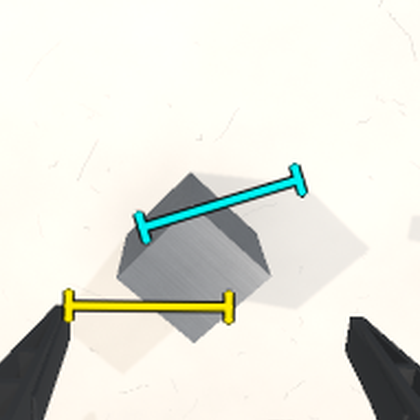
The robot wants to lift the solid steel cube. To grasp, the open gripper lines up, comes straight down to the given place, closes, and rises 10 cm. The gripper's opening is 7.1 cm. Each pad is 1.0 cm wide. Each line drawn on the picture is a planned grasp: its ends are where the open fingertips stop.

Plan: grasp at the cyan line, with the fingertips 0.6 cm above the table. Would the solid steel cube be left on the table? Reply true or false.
true
